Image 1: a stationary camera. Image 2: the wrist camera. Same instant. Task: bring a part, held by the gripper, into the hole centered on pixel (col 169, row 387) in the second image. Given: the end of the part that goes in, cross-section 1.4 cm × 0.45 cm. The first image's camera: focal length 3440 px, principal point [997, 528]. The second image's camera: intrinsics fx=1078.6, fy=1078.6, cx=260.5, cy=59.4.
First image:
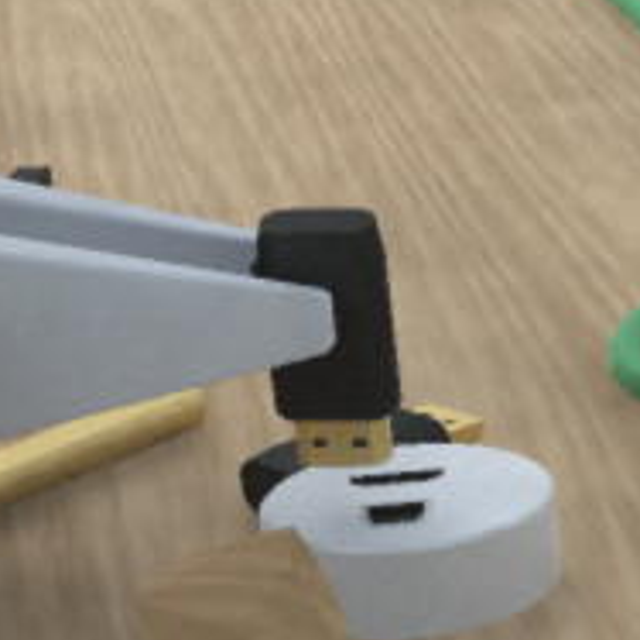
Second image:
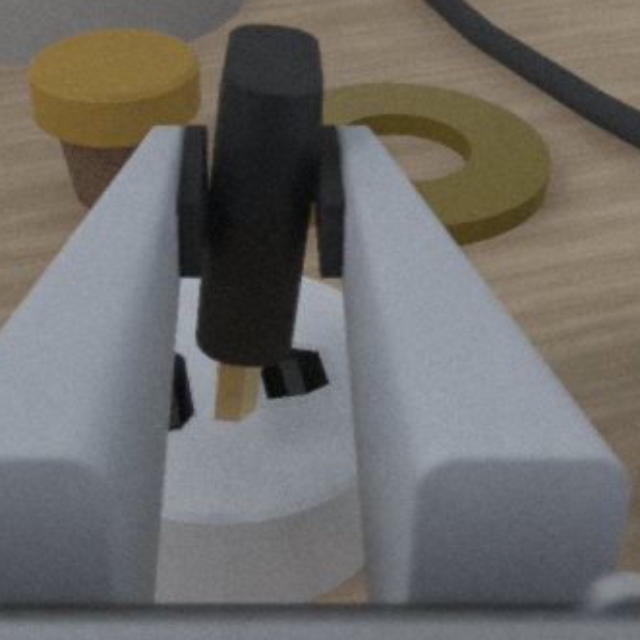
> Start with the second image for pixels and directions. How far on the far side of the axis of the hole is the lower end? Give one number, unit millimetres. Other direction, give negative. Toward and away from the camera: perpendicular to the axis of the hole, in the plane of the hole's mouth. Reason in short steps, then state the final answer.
The second image: lower end at [236, 379], hole at [169, 387]
The first image: lower end at [345, 461], hole at [396, 478]
Let g be the gap along the axis, d the offset away from the second image's camera, and s the offset to the right in the second image
s ≈ 7.7 mm
In the second image it looks 0.3 mm out along the axis: 0.75 g + 0.66 d - 0.03 s = 0.3
In the first image it looks -7.3 mm across the axis (right is positive): 0.99 d - 0.15 s = -7.3
Solving: g = 6.2 mm, d = -6.2 mm
Answer: -6.2
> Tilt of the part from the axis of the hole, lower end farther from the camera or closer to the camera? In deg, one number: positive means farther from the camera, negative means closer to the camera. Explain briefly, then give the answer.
Lower end at [236, 379]
30 mm back along its center line: [264, 143]
If it were straight, that would be at [233, 145]
The difference has a component of 1.6 px farther from the camera
At about 4.86 px/mm, that's 1.6 / 4.86 = 0.3 mm
Its back end leans asin(0.3 / 30) = 1° that way, so its lower end points closer to the camera
Answer: -1
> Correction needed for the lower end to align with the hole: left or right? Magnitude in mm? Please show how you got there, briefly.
Lower end at [236, 379], hole at [169, 387]
Gap along the axis ≈ 6.1 mm
Pushed straight in, it lands at [236, 421]
Its miss has a component of 66.4 px right
Scale that way ≈ 8.57 px/mm
Offset = 66.4 / 8.57 = 7.7 mm
Answer: 7.7 mm left
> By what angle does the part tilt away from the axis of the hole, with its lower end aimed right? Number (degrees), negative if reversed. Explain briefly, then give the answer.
Lower end at [236, 379]
30 mm back along its center line: [264, 143]
If it were straight, that would be at [233, 145]
The difference has a component of 31.5 px right
At about 9.9 px/mm, that's 31.5 / 9.9 = 3.2 mm
Its back end leans asin(3.2 / 30) = 6° that way, so its lower end points left
Answer: -6
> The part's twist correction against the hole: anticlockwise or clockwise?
The twist correction is anticlockwise.
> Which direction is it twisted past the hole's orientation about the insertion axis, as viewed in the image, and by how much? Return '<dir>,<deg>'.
clockwise,11
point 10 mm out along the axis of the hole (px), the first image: [389, 417]
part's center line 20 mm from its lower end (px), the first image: [331, 341]
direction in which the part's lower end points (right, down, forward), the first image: [0.02, 0.88, 0.47]
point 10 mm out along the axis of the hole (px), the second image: [166, 319]
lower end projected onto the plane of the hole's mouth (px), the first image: [349, 498]
